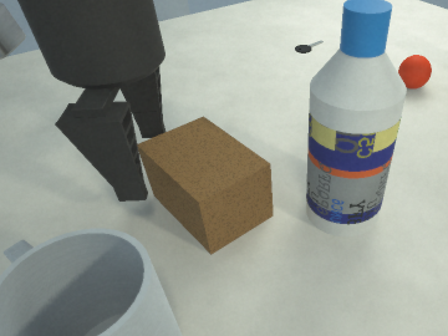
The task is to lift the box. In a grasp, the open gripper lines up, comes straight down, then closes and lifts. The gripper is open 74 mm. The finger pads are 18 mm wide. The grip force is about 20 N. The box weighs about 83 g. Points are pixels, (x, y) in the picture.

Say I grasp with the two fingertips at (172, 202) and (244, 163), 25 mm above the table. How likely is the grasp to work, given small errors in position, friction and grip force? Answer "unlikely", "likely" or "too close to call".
too close to call
